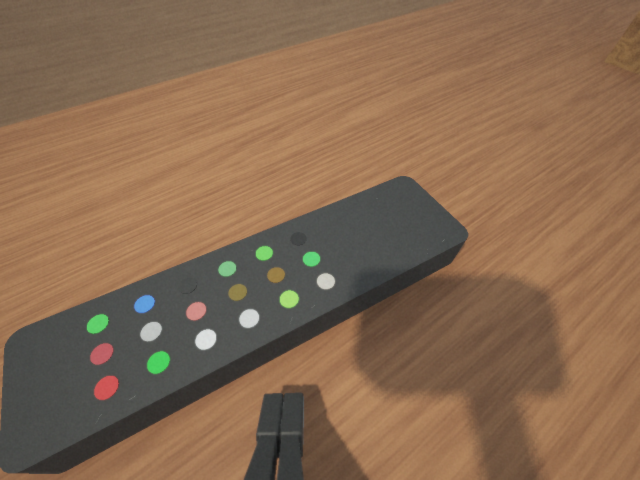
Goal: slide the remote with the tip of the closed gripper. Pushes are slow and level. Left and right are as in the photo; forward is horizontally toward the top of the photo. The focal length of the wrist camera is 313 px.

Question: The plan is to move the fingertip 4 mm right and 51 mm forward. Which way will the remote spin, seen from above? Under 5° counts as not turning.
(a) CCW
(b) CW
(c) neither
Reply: a
